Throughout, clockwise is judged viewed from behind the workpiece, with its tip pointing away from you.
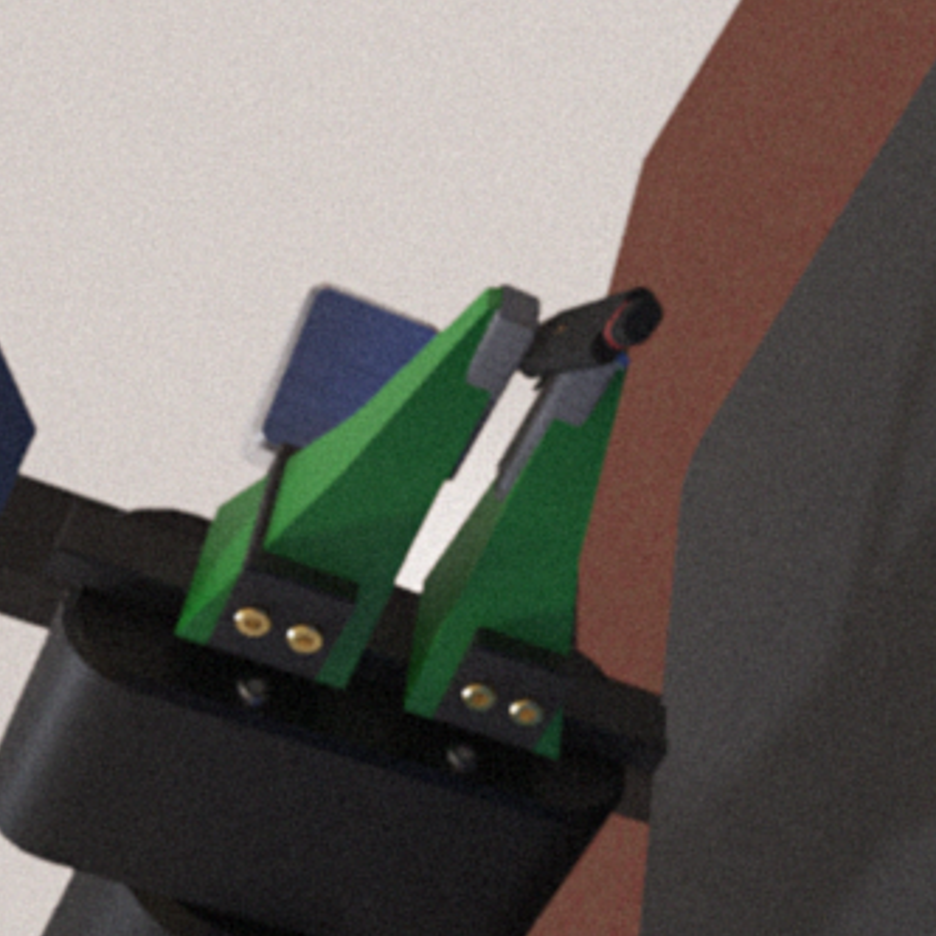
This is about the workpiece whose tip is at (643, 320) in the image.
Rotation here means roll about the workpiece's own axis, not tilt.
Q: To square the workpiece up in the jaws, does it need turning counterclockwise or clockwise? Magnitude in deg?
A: 17.2° clockwise
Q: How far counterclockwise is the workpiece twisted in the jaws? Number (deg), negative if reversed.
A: 17.2
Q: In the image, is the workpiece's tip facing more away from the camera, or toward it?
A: Toward
